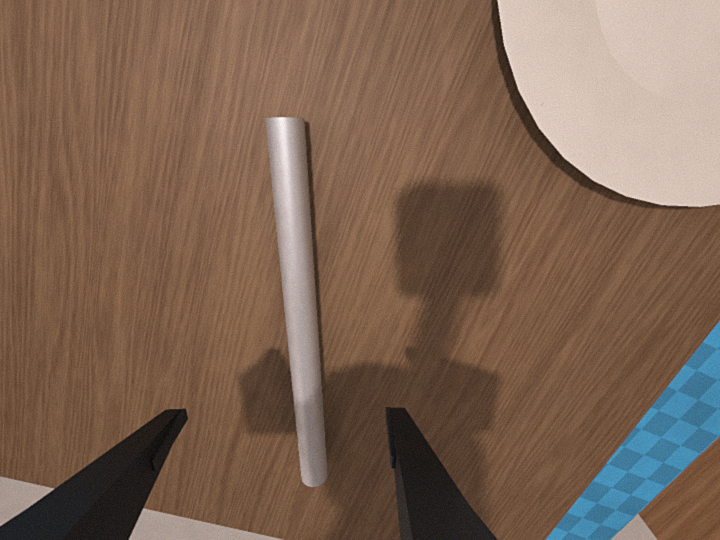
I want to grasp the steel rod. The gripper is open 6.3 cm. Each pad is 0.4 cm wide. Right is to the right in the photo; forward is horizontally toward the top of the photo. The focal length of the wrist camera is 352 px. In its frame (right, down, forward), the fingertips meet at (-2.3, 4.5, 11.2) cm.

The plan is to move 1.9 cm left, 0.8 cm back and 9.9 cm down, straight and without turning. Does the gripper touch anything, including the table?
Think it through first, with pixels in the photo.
Path of the gripper's tip: (286, 412) to (286, 301)
Height above the table: 8.6 cm to -1.3 cm
After 8.8 cm, a finger hits the table at (343, 306).
Answer: Yes
